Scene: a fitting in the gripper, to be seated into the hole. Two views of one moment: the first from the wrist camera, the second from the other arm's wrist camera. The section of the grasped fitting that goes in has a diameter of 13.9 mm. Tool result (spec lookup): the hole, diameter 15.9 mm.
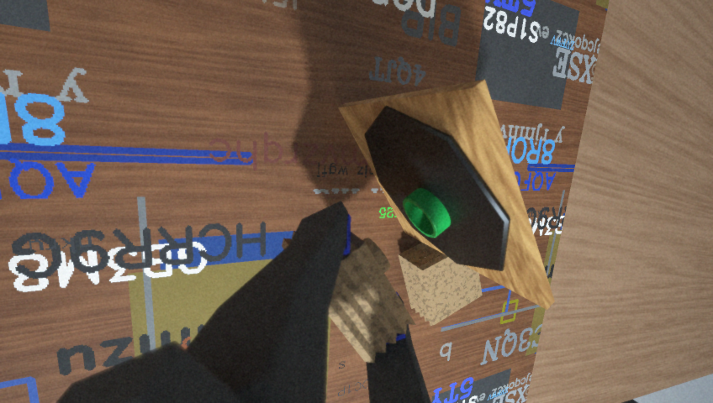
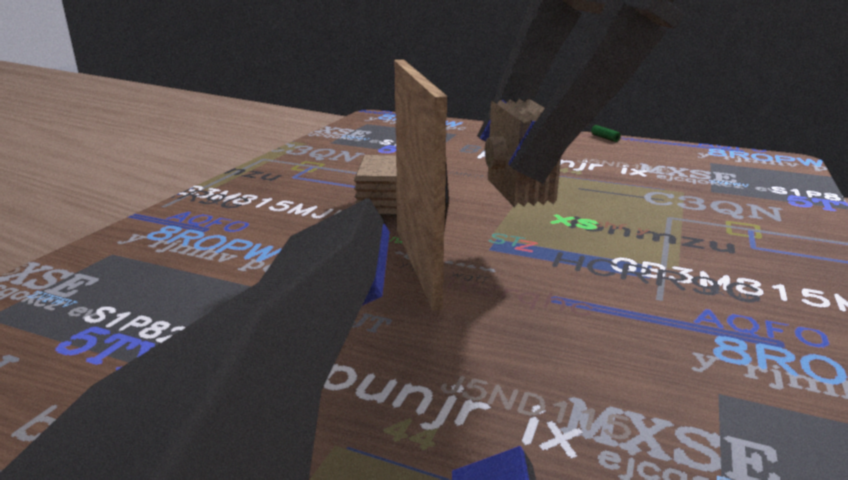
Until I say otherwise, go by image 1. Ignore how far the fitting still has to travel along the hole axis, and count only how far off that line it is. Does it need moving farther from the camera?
Yes.
